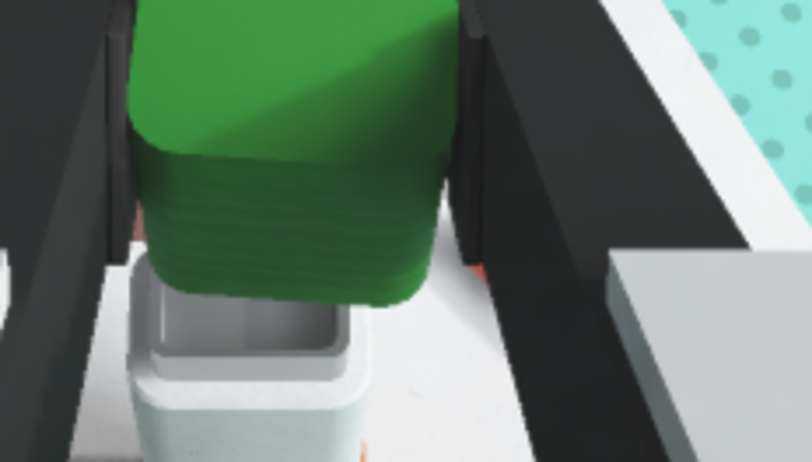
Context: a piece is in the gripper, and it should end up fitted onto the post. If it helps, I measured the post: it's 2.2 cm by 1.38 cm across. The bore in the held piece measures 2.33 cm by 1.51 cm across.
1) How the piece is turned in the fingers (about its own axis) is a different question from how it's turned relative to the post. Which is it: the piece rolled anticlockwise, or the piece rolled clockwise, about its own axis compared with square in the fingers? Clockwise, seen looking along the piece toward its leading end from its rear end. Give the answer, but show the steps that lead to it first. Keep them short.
Across its leading end, its midline runs from [152, 196] to [431, 215]
Square in the fingers, that would run from [151, 206] to [431, 206]
So it's rolled about 4° clockwise
Final answer: clockwise
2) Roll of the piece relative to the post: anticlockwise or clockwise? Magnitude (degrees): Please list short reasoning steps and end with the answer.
Across its leading end, its midline runs from [152, 196] to [431, 215]
Matched to the post, that would run from [151, 206] to [431, 206]
So it's rolled about 4° clockwise
Final answer: clockwise, 4 degrees
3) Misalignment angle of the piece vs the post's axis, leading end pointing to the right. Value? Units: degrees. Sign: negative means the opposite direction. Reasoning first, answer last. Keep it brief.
Leading end at [291, 206]
30 mm back along its center line: [294, 72]
If it were straight, that would be at [294, 72]
The difference has a component of 0.0 px to the right
At about 11.53 px/mm, that's 0.0 / 11.53 = 0.0 mm
Its rear end leans asin(0.0 / 30) = 0° that way
Final answer: 0
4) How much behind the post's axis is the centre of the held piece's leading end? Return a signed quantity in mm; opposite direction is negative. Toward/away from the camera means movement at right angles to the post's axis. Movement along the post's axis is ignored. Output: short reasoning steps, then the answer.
Leading end at [291, 206], post at [249, 294]
Gap along the axis ≈ 26.4 mm
Pushed straight on, it lands at [289, 298]
Its miss has a component of 3.8 px toward the viewer
Scale that way ≈ 8.89 px/mm
Offset = 3.8 / 8.89 = 0.4 mm
Final answer: -0.4
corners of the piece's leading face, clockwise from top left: [162, 106], [433, 124], [428, 312], [141, 291]
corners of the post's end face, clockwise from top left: [151, 234], [347, 234], [350, 357], [147, 357]
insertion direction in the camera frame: [0.00, 0.58, 0.82]
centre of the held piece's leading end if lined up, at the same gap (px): [246, 201]
